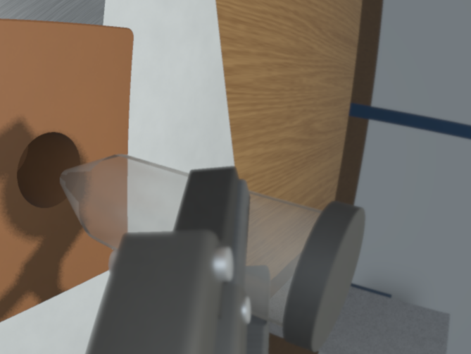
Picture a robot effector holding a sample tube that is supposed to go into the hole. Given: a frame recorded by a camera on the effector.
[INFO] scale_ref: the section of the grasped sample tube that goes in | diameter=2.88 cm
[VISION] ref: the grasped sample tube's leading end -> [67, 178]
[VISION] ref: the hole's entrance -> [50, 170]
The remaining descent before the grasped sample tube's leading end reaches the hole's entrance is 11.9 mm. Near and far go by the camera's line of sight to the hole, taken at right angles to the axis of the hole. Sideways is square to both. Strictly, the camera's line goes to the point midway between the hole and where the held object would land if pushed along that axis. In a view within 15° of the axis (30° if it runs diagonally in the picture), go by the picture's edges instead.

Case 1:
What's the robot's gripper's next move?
It's lined up and straight, so slide it straight in.
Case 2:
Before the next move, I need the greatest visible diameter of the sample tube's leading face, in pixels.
20
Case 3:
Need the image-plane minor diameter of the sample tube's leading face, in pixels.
15
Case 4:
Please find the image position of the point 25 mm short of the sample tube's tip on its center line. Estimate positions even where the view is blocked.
[112, 198]
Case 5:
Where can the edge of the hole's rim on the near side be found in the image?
[20, 157]
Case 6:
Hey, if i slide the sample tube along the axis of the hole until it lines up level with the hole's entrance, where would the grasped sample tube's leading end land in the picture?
[50, 170]
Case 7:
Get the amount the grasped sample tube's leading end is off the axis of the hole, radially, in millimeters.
0.1
